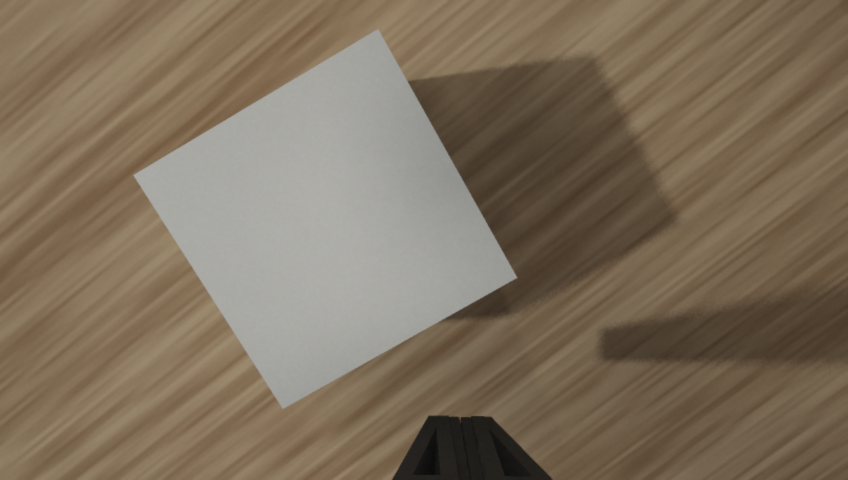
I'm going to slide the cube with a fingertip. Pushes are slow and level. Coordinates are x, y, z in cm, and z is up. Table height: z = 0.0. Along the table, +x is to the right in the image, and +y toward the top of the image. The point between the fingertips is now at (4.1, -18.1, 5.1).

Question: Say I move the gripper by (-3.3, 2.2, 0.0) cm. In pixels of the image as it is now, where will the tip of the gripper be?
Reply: (304, 340)

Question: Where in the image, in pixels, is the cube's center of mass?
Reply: (347, 216)

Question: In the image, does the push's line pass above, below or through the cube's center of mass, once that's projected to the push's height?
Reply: Below it

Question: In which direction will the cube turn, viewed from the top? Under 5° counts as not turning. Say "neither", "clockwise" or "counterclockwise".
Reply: clockwise
